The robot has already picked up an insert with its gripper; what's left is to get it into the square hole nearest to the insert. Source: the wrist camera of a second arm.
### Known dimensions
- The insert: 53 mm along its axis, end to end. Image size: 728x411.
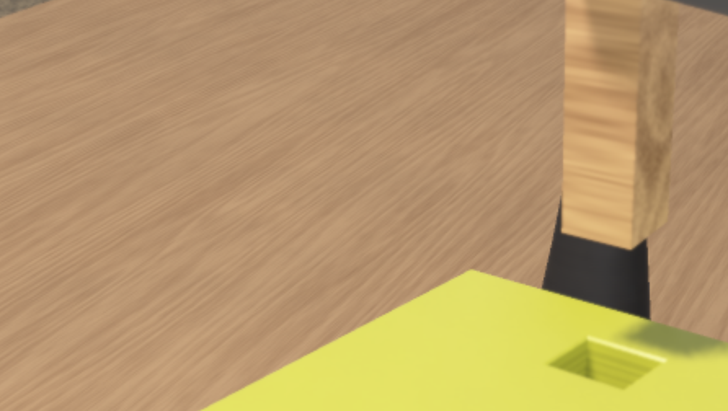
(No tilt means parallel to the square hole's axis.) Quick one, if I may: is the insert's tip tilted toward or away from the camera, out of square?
Away

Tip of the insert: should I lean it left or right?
Left.

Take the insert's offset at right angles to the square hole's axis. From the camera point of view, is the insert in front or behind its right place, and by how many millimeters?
Behind, 3.3 mm

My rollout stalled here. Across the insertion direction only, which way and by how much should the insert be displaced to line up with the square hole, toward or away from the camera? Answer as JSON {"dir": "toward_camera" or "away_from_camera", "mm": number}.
{"dir": "toward_camera", "mm": 3.3}

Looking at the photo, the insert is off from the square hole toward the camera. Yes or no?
No
